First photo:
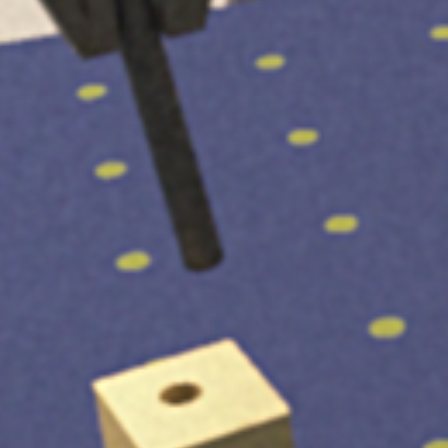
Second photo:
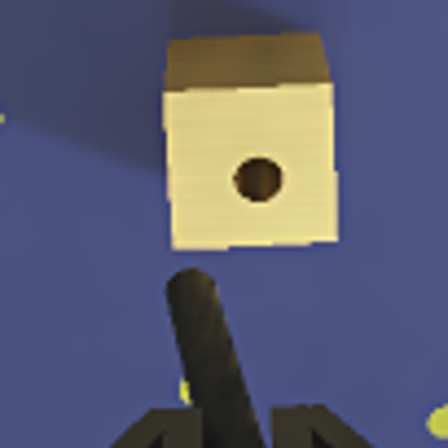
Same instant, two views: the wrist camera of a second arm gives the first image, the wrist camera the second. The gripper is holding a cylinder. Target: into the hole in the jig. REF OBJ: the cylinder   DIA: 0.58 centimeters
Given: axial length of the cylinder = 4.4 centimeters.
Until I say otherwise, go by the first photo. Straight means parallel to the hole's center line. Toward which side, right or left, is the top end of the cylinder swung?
left
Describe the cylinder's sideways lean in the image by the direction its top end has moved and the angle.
Left, 7°
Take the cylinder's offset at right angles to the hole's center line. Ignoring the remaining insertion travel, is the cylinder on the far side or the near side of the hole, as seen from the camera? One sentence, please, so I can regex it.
It is on the far side.
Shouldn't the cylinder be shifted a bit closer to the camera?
Yes
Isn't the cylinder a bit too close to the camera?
No
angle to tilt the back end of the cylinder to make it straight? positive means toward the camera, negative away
-2°
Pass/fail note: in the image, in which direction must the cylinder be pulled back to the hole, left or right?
Left
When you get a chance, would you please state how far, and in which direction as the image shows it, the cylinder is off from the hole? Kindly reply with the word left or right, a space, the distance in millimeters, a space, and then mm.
right 5.8 mm
